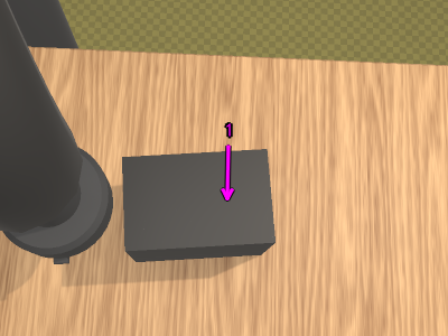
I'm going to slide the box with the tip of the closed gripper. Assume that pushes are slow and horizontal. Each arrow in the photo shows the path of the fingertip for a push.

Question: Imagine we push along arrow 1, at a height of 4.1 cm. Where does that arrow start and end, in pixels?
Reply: From [228, 146] to [227, 198]

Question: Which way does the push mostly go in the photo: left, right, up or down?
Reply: down

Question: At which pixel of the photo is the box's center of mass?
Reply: [196, 209]

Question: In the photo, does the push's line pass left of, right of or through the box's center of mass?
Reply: Right of it

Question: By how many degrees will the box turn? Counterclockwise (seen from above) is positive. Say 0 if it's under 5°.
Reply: -21
